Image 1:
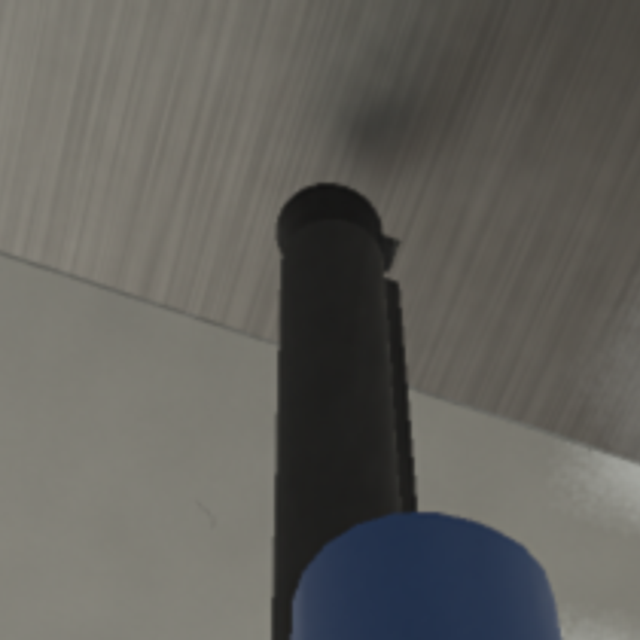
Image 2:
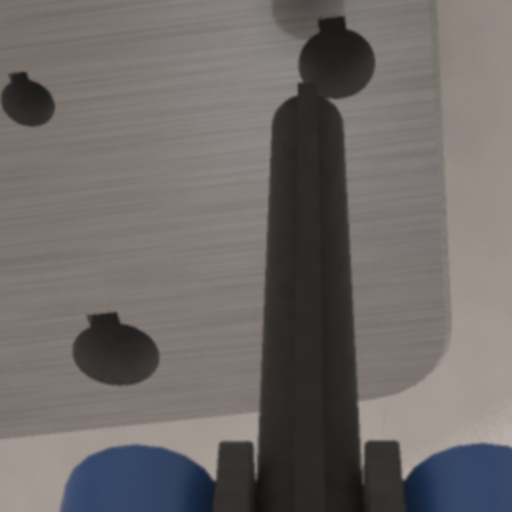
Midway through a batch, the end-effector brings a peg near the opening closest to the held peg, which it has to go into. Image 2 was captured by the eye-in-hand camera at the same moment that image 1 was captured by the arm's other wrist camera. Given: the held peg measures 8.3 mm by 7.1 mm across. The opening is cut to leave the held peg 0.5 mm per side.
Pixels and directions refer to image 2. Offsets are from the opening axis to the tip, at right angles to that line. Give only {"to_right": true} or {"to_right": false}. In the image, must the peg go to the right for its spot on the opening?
{"to_right": true}

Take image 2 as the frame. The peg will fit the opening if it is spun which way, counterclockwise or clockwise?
counterclockwise

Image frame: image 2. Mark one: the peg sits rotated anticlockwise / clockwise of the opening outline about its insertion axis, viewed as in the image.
clockwise

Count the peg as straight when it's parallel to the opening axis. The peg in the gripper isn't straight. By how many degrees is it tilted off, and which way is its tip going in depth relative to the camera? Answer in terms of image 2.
6°, tip away from the camera

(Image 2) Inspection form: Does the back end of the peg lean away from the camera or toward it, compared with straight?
The back end leans 6° toward the camera.
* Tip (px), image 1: (332, 268)
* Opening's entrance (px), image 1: (329, 235)
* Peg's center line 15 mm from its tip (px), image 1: (334, 384)
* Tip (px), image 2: (307, 128)
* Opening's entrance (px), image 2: (336, 64)
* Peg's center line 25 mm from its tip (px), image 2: (308, 270)
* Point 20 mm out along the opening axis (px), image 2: (344, 176)
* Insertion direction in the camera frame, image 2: [-0.03, -0.75, 0.66]
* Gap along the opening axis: 12 mm
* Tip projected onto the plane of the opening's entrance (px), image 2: (305, 66)
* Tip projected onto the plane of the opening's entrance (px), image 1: (345, 196)
